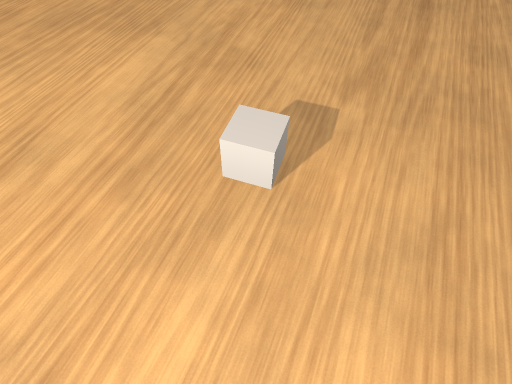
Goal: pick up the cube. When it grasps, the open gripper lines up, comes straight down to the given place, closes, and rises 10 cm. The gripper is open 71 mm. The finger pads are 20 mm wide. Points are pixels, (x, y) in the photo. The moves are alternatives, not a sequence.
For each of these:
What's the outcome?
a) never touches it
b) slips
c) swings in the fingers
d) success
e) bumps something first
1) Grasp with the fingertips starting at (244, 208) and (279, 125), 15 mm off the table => d
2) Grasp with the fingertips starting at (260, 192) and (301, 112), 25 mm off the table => d
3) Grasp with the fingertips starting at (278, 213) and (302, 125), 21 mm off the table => b
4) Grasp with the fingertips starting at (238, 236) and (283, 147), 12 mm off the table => e
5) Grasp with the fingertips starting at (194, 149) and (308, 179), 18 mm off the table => d
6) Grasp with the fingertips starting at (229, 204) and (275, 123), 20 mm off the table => d
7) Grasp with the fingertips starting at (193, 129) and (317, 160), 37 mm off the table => a
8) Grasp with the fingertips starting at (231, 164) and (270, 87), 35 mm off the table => a
